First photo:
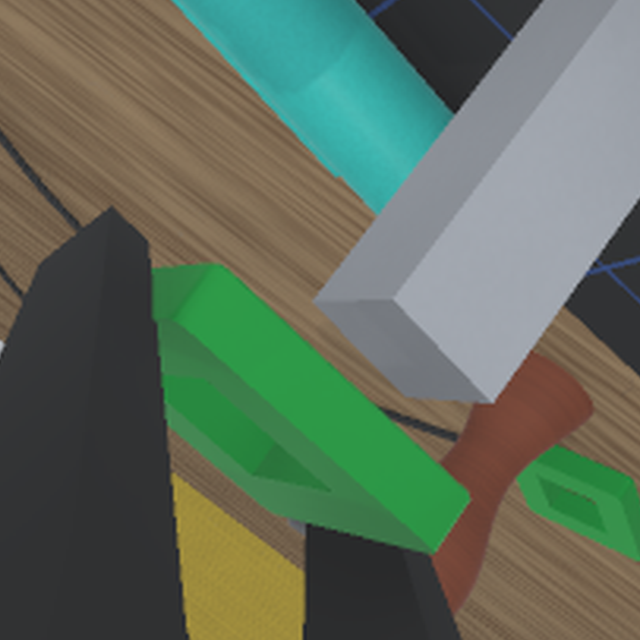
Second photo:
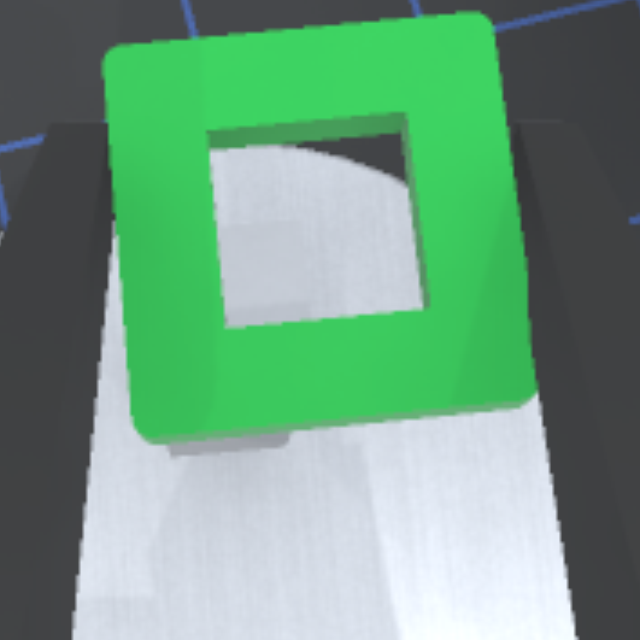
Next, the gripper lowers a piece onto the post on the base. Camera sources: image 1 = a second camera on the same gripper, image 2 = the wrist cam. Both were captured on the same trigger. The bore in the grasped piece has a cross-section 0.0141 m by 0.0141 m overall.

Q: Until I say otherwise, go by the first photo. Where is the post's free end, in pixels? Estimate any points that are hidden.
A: [399, 351]

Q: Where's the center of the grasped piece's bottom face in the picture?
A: [267, 378]

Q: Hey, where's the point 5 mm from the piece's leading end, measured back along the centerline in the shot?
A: [231, 427]

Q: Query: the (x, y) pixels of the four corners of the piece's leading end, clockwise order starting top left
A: [81, 271], [220, 258], [479, 500], [302, 467]

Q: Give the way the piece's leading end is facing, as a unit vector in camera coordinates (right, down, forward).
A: [0.58, -0.79, 0.21]

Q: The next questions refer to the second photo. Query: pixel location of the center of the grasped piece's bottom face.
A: [315, 235]

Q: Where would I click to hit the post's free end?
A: [228, 304]

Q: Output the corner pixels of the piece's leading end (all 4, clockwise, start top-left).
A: [108, 70], [482, 35], [533, 407], [138, 447]

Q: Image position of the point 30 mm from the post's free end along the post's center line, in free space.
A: [232, 217]

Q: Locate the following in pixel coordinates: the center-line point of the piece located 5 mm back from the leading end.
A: [317, 219]

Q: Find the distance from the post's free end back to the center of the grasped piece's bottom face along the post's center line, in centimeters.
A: 0.85

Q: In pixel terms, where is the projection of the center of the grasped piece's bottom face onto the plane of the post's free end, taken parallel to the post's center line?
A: [309, 258]

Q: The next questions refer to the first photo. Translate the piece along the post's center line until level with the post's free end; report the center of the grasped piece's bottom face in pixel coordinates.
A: [328, 298]

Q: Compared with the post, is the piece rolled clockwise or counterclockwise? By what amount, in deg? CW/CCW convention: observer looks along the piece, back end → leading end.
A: 0°

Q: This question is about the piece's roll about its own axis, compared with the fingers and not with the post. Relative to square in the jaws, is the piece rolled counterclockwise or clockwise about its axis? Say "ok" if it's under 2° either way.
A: Counterclockwise

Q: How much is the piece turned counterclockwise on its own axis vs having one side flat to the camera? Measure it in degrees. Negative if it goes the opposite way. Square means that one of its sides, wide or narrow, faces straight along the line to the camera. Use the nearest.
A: -23

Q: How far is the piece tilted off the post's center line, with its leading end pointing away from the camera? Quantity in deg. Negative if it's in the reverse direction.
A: -1

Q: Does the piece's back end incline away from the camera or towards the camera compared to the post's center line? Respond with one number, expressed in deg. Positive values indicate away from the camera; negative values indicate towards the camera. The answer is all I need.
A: +1

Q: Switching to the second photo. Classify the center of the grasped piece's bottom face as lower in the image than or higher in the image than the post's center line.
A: Higher
